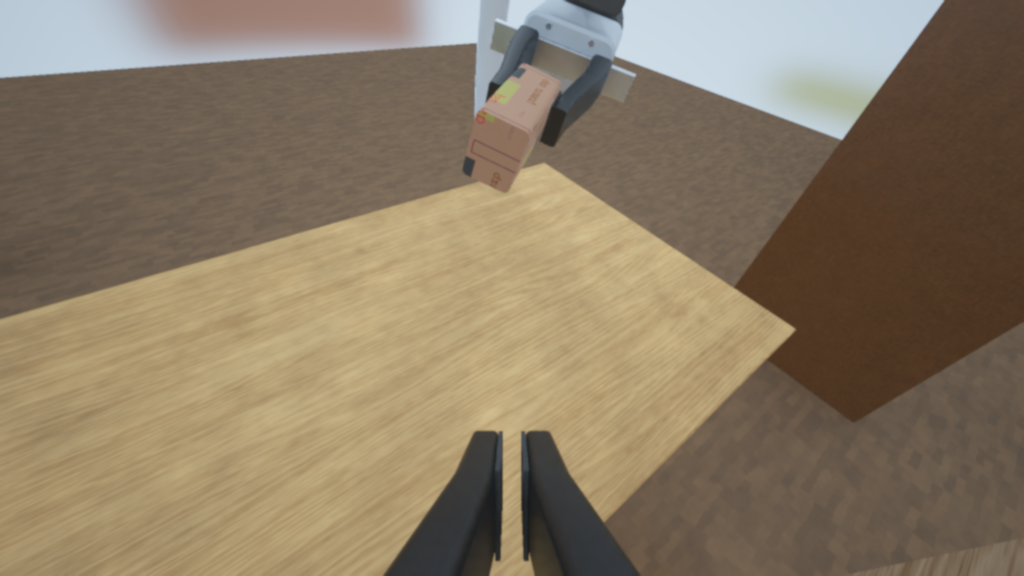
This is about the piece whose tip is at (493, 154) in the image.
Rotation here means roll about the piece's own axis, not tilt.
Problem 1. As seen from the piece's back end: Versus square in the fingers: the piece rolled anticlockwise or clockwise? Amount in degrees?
anticlockwise, 4°
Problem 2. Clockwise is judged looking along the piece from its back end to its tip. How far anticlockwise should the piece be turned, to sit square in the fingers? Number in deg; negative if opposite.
-4
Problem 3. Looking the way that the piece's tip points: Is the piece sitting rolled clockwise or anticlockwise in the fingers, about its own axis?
anticlockwise
